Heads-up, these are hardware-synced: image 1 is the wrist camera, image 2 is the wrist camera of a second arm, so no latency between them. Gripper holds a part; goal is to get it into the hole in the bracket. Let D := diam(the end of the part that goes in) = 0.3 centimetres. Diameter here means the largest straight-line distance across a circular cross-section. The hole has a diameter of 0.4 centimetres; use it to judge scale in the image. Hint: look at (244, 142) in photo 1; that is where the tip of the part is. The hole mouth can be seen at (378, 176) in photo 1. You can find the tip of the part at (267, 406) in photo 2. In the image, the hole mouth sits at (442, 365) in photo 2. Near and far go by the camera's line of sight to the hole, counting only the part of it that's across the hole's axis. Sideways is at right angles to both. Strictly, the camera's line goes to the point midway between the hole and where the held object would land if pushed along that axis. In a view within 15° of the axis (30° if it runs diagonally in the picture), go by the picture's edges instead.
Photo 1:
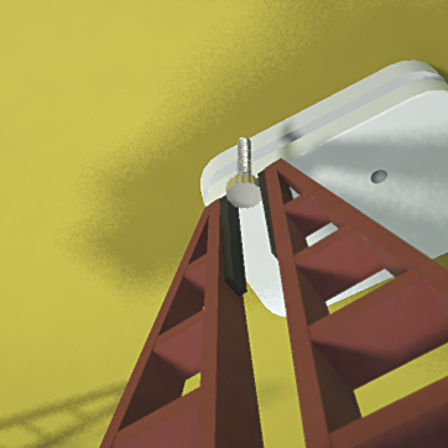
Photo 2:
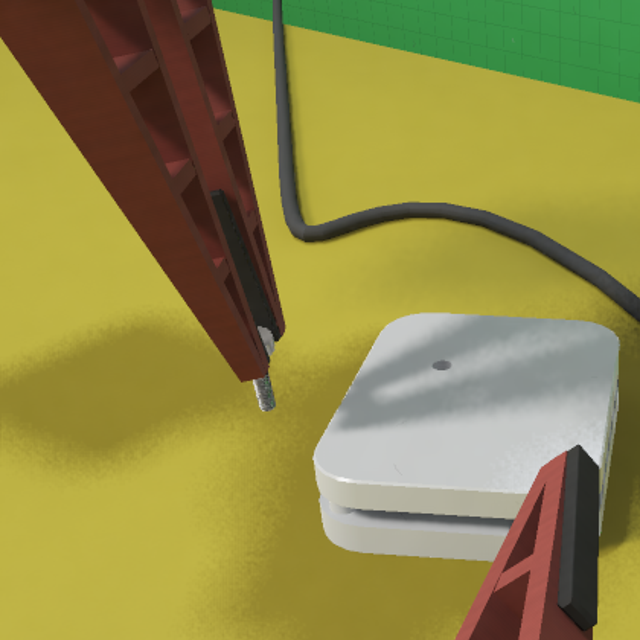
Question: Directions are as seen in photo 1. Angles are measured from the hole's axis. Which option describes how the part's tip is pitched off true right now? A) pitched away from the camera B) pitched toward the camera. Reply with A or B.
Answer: B
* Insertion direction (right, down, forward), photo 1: [-0.12, -0.60, 0.79]
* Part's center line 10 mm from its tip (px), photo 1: (244, 174)

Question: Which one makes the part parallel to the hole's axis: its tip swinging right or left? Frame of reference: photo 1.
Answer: Left

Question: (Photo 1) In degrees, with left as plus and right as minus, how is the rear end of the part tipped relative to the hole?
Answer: +11.9°
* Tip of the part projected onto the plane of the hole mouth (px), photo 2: (269, 416)
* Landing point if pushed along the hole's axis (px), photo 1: (242, 136)
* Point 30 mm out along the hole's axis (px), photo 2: (432, 225)

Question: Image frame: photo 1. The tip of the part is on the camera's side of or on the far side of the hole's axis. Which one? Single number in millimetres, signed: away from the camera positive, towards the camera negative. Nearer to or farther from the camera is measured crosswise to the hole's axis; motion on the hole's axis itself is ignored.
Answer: -26.8
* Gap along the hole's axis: 2.2 mm

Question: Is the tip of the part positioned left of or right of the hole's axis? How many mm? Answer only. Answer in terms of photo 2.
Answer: 33.2 mm left

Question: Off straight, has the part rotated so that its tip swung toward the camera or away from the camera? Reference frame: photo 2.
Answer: Away from the camera
